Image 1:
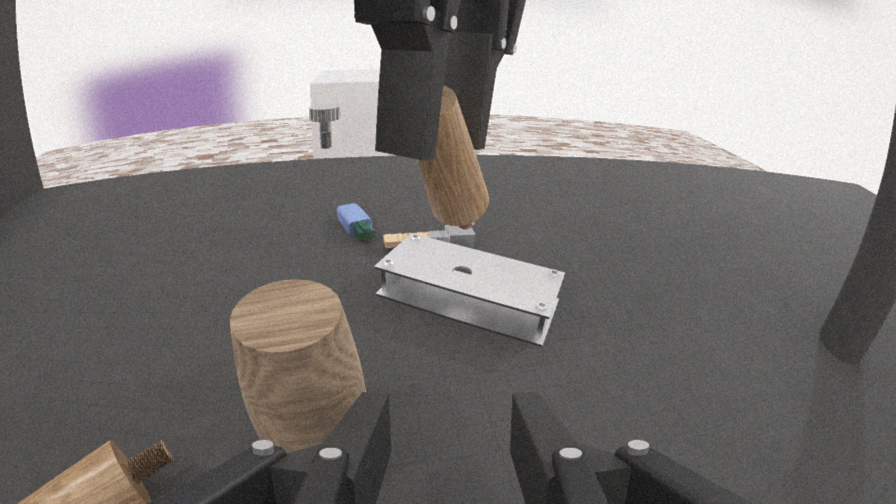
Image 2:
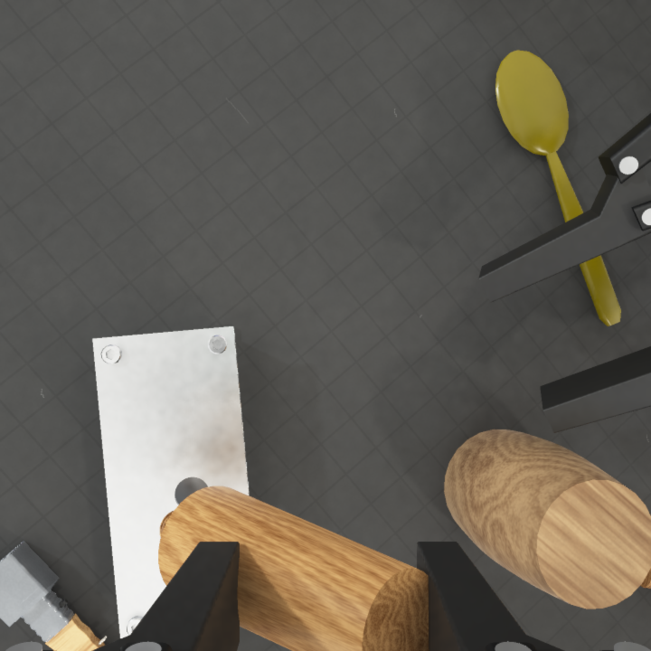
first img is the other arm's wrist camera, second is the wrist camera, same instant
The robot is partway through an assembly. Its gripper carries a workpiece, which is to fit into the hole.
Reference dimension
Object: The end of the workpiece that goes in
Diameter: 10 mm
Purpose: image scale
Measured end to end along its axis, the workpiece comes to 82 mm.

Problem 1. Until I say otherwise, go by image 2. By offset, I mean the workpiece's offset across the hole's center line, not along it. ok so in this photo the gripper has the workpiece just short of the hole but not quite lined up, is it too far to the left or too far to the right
too far to the left
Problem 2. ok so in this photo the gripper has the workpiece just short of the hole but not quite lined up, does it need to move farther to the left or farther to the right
farther to the right
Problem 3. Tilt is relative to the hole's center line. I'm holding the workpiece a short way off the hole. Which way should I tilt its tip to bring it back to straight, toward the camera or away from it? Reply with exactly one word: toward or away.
toward
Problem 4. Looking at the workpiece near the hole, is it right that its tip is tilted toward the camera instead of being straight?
No
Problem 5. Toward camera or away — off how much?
1.7 mm away from the camera.
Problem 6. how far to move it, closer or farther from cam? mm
closer, 1.7 mm
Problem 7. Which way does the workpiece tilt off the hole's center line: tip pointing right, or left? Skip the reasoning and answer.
left
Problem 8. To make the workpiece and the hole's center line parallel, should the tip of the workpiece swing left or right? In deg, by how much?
right, 32 deg
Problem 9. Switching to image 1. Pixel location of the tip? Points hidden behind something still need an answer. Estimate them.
[466, 221]
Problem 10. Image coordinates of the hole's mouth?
[462, 271]
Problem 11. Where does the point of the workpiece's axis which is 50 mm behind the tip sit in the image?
[446, 158]
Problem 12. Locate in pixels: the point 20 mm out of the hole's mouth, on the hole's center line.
[464, 239]
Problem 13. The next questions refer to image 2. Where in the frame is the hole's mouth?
[192, 494]
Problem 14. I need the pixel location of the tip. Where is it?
[175, 527]
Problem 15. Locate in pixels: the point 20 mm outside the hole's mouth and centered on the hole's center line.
[186, 512]
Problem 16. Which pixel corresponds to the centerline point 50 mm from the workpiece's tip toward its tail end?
[287, 577]
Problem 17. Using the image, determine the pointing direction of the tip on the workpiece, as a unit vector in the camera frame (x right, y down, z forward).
[-0.67, 0.03, 0.74]
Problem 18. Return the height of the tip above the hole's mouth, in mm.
29.1 mm
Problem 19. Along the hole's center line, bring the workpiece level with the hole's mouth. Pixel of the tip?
[184, 497]
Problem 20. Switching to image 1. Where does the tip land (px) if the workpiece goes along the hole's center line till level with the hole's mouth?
[462, 269]
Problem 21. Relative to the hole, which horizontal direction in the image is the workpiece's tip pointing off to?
Right
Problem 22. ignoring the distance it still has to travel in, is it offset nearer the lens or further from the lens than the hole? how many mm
further from the lens, 2.5 mm
